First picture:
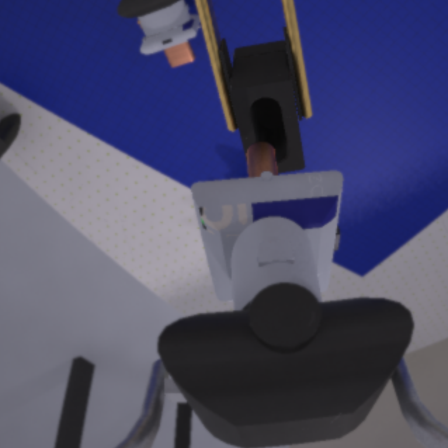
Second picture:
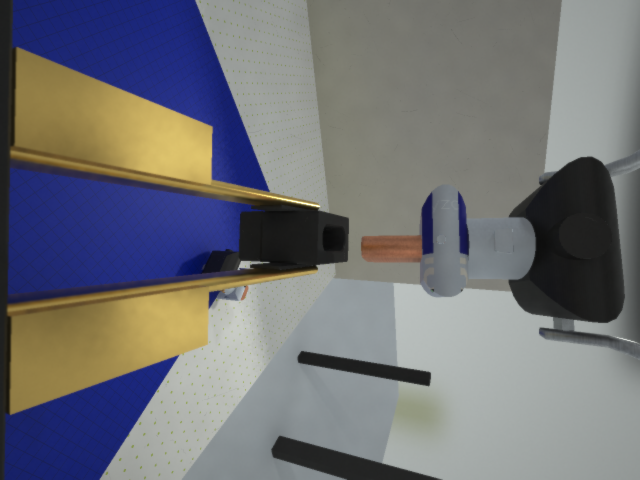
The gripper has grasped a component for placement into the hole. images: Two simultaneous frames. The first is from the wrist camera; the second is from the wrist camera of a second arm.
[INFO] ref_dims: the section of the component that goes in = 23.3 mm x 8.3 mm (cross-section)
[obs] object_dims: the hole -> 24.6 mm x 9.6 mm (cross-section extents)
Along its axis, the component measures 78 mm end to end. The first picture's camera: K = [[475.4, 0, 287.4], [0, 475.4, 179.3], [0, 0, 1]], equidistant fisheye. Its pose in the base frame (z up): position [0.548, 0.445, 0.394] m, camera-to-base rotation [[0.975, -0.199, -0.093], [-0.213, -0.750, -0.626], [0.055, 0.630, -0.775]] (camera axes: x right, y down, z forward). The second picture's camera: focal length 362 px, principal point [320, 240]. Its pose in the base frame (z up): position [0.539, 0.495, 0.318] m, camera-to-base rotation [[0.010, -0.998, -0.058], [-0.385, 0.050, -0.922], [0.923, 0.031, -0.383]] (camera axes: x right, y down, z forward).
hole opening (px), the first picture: [269, 132]
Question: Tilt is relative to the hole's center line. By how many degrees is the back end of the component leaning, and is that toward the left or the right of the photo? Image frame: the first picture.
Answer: 3°, toward the right.
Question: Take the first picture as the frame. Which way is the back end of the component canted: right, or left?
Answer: It's canted right.
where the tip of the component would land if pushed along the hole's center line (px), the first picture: [260, 149]
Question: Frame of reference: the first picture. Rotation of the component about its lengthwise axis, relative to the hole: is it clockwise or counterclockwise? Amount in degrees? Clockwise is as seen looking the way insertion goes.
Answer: clockwise, 8 degrees
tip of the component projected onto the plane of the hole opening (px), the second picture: [339, 248]
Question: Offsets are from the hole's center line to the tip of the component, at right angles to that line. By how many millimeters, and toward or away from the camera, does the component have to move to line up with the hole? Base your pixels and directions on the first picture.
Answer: 6 mm toward the camera.
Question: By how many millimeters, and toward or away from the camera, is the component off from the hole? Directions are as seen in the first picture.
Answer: 6 mm away from the camera.
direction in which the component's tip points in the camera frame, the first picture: [-0.12, -0.73, 0.67]
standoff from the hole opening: 10 mm
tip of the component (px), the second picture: [364, 249]
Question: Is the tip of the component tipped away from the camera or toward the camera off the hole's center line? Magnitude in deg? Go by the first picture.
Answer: toward, 8 degrees
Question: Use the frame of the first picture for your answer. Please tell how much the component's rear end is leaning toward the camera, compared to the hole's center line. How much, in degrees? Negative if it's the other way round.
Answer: -8
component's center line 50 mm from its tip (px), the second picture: [506, 249]
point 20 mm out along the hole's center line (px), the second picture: [386, 240]
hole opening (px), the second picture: [334, 238]
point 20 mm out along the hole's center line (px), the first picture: [271, 171]
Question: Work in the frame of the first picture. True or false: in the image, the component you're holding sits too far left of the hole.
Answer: True
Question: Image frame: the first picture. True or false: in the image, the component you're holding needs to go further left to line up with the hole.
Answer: False
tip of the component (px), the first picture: [261, 168]
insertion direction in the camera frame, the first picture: [-0.06, -0.63, 0.78]
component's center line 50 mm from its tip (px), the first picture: [279, 318]
